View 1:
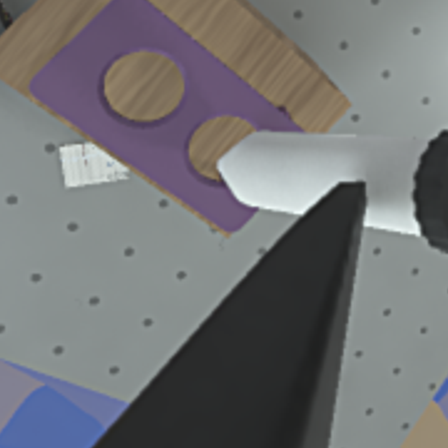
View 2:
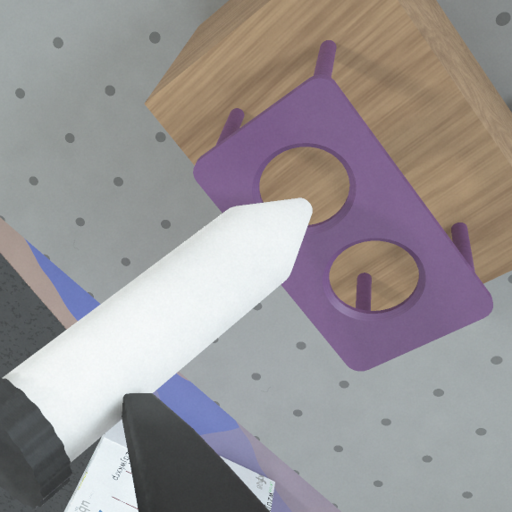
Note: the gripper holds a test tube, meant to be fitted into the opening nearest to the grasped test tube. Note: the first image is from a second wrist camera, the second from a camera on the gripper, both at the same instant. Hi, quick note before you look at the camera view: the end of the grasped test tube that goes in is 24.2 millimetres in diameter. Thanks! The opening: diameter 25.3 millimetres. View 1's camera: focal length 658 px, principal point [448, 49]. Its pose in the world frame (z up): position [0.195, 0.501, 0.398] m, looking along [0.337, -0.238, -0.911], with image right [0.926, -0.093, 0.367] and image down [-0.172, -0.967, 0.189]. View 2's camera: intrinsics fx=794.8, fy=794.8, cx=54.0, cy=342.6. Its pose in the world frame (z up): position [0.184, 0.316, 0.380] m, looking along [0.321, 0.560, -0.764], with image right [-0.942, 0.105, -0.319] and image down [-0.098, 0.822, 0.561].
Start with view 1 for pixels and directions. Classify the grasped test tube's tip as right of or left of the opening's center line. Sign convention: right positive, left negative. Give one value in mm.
-0.9
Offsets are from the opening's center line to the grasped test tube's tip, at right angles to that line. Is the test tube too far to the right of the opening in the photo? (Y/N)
N
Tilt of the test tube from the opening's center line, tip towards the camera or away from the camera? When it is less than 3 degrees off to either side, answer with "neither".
away
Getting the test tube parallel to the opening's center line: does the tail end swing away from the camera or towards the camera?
away
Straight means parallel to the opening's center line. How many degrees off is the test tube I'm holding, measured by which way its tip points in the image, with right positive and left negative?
-30°
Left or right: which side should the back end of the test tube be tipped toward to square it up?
Left
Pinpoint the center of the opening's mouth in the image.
[225, 150]
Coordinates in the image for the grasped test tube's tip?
[225, 164]
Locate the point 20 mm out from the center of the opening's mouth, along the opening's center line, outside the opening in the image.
[229, 170]
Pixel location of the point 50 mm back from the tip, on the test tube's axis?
[316, 174]
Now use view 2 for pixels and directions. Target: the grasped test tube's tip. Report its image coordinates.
[302, 207]
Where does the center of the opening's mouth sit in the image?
[302, 190]
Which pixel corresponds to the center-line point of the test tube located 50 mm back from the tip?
[183, 302]
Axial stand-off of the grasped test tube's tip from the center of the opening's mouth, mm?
12.4 mm
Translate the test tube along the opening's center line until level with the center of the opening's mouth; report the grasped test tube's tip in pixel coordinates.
[306, 189]
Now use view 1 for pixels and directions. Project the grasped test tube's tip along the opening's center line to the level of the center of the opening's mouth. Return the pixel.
[223, 152]
